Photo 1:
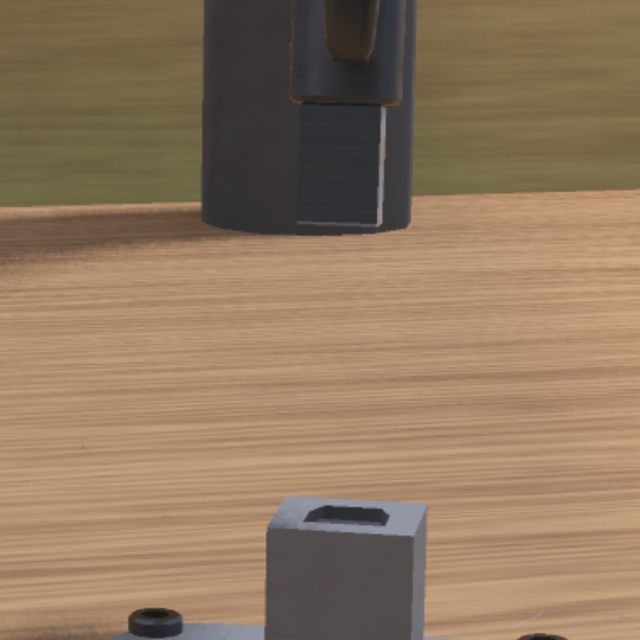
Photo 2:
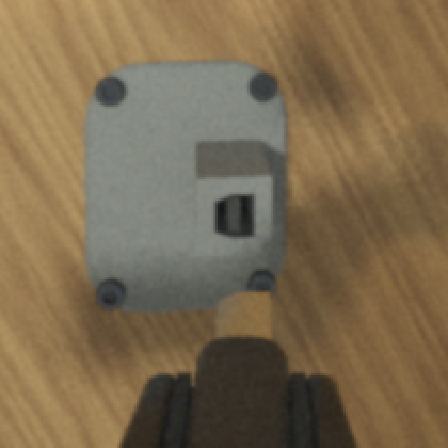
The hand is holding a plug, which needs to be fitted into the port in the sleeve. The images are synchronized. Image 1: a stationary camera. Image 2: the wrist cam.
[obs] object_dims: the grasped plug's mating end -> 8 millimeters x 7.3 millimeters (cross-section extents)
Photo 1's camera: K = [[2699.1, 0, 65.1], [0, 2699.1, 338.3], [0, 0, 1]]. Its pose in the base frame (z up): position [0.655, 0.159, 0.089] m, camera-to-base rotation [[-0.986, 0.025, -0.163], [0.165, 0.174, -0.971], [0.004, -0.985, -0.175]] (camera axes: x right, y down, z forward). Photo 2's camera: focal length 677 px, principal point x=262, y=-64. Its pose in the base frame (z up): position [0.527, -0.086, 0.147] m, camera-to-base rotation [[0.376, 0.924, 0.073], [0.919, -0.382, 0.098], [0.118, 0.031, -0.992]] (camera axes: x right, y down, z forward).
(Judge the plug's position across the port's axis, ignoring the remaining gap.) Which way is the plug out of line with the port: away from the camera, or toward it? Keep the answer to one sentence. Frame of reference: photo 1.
It is out of line away from the camera.
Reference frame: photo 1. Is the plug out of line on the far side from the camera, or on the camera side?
On the far side from the camera, 1.1 mm.
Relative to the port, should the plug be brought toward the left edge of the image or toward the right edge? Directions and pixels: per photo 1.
It should be brought toward the right edge.
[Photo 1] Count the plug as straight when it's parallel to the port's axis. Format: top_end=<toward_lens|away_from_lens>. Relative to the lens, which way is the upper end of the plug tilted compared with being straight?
top_end=away_from_lens
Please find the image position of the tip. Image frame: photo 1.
x=340, y=224
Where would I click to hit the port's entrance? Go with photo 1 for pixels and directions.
x=348, y=515
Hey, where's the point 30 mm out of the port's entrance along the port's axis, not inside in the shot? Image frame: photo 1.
x=355, y=221
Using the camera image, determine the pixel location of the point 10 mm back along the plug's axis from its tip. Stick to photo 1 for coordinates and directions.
x=344, y=124
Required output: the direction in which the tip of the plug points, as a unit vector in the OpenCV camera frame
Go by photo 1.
[-0.03, 1.00, 0.06]
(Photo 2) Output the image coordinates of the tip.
x=244, y=318
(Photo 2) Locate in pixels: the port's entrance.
x=234, y=216
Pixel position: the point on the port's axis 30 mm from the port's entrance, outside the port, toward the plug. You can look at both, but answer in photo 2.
x=251, y=309
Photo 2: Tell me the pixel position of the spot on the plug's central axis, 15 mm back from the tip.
x=241, y=393
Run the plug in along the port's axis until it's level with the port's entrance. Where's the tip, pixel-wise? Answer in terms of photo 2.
x=229, y=224
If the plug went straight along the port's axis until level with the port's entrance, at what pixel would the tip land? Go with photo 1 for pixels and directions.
x=334, y=512
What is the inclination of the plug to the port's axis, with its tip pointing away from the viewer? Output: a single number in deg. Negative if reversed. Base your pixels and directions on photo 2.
1
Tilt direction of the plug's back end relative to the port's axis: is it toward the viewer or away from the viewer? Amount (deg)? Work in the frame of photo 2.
toward, 1 deg
